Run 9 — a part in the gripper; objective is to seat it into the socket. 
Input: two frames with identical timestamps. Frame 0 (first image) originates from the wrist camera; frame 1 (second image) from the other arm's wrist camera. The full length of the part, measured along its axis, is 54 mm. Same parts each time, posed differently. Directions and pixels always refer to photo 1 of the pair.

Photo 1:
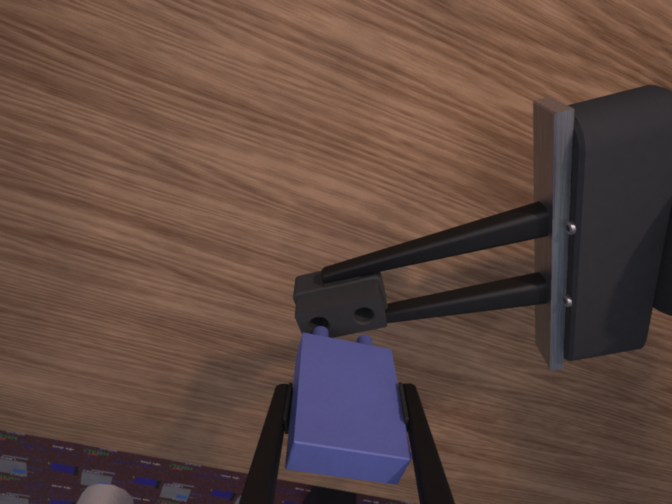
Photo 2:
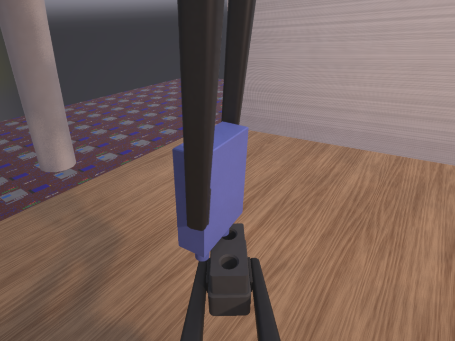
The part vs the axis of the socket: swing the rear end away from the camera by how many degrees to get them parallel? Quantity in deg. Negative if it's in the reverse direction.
3
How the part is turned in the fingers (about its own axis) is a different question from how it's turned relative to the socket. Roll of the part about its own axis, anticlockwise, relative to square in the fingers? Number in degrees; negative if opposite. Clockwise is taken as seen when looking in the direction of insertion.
-16
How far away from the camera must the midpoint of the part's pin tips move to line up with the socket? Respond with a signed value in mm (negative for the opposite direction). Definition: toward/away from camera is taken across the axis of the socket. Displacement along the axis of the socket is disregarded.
-7.4
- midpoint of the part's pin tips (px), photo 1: (342, 335)
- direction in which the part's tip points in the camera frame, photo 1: [-0.02, -0.48, 0.87]

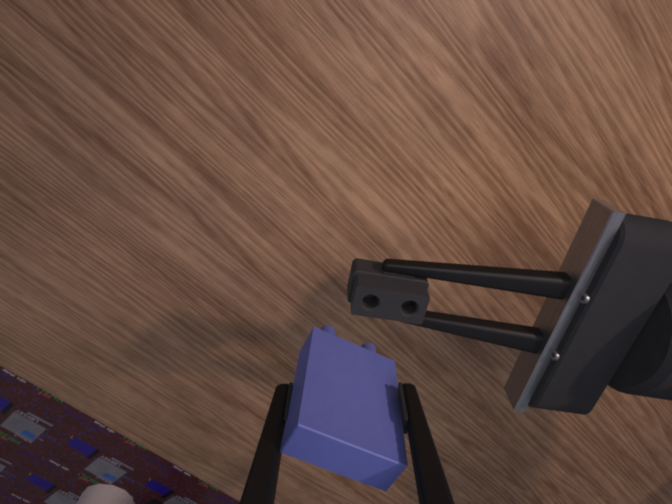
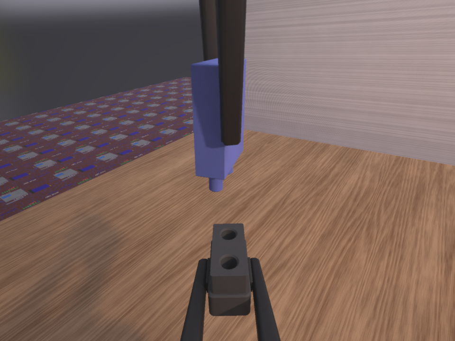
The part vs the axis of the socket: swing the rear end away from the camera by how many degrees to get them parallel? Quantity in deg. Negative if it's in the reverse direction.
2
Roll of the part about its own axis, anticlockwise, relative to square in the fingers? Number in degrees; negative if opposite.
-27
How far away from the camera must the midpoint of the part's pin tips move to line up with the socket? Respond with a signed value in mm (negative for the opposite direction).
2.4
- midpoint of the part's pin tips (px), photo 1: (347, 339)
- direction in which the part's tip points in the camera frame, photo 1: [0.04, -0.42, 0.91]

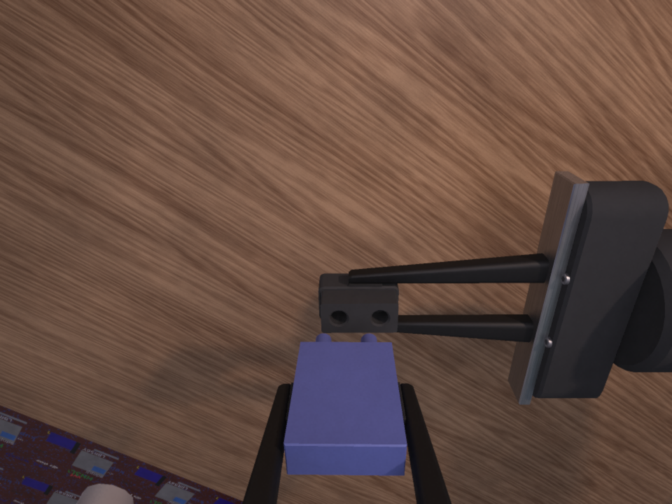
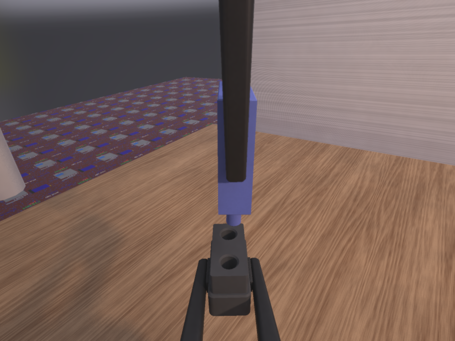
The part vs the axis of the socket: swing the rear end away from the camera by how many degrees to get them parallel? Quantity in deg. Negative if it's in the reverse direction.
1
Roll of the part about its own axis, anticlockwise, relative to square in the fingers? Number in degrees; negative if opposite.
0
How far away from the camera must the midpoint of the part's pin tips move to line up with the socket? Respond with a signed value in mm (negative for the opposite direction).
2.4
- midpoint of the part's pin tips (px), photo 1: (346, 338)
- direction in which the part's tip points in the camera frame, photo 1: [0.02, -0.43, 0.90]
